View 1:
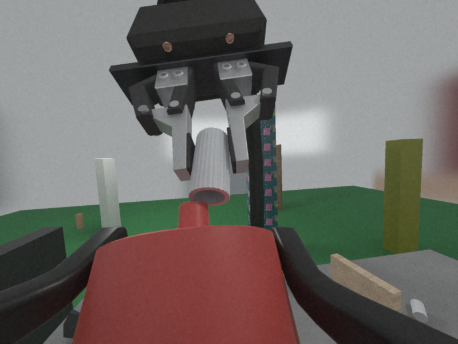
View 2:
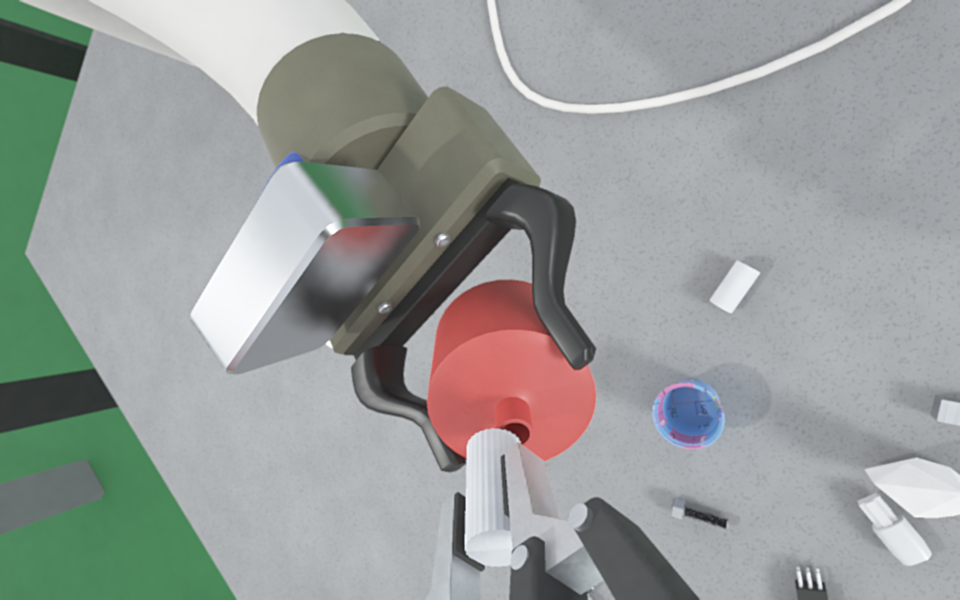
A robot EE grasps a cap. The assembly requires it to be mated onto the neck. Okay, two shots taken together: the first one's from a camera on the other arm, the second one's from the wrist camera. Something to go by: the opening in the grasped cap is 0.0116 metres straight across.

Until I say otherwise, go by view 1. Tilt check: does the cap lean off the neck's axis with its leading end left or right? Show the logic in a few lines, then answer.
Leading end at (209, 197)
30 mm back along its center line: (212, 140)
If it were straight, that would be at (205, 137)
The difference has a component of 7.4 px right
At about 2.15 px/mm, that's 7.4 / 2.15 = 3.4 mm
Its rear end leans asin(3.4 / 30) = 7° that way, so its leading end points left
Final answer: Left
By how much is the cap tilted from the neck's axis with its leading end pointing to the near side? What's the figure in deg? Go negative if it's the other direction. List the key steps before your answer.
Leading end at (209, 197)
30 mm back along its center line: (212, 140)
If it were straight, that would be at (205, 137)
The difference has a component of 2.8 px to the far side
At about 1.49 px/mm, that's 2.8 / 1.49 = 1.9 mm
Its rear end leans asin(1.9 / 30) = 4° that way, so its leading end points to the near side
Final answer: 4
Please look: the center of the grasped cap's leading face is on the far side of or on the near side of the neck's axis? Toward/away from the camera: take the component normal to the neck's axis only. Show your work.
View 1: leading end at (209, 197), neck at (193, 206)
View 2: leading end at (494, 447), neck at (514, 434)
Let g be the gap along the axis, d the offset away from view 1's camera, and s the offset to the right in view 1
s ≈ 5.8 mm
In view 1 it looks 2.7 mm out along the axis: 0.94 g - 0.35 d + 0.02 s = 2.7
In view 2 it looks -6.2 mm across the axis (right is positive): 0.78 d - 0.62 s = -6.2
Solving: g = 1.5 mm, d = -3.3 mm
Final answer: Near side
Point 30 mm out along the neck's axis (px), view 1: (192, 144)
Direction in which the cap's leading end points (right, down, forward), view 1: [0.02, 0.82, -0.58]
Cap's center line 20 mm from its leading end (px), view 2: (496, 510)
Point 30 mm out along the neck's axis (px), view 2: (524, 521)
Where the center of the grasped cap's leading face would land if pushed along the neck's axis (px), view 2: (494, 443)
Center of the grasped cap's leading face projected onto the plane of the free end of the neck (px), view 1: (209, 201)
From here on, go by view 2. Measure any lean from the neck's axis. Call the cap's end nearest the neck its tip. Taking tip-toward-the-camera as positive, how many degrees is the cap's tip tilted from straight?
7 degrees
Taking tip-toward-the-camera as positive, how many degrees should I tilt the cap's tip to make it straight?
-7 degrees
